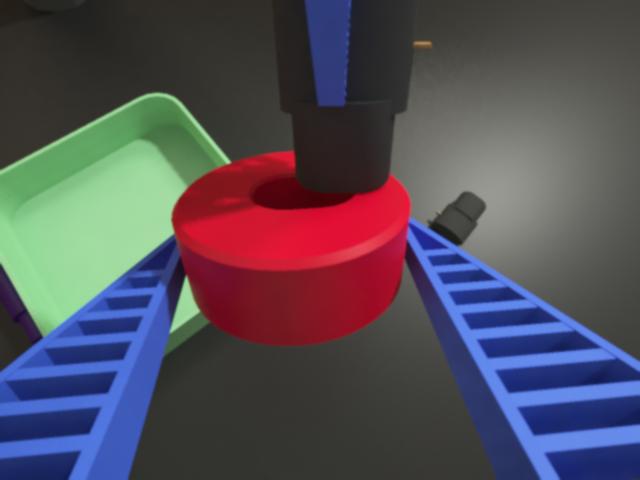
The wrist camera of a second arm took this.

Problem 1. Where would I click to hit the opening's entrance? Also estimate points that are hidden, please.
[303, 189]
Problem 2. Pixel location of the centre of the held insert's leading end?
[342, 177]
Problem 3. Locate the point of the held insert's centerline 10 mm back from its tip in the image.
[342, 135]
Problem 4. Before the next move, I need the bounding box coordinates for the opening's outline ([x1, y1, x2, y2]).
[252, 173, 354, 208]
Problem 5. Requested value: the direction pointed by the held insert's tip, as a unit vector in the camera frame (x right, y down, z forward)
[0.02, 0.81, 0.58]
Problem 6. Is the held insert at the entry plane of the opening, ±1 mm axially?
yes
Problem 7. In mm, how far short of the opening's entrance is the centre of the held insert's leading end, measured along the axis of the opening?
0.5 mm
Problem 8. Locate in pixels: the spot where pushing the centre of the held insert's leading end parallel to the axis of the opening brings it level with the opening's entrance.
[342, 179]
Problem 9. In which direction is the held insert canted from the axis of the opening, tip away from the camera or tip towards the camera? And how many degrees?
1 degree away
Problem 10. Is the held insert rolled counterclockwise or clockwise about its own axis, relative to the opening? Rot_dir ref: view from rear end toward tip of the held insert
clockwise
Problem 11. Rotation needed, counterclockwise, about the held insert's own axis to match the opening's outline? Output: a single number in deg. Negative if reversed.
10
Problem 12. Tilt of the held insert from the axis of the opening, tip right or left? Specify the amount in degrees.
0 degrees
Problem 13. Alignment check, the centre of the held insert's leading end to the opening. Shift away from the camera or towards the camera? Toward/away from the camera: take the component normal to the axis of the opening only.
towards
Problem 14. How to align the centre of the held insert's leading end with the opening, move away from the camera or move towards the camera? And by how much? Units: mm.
4.2 mm towards
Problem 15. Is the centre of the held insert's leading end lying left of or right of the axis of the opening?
right
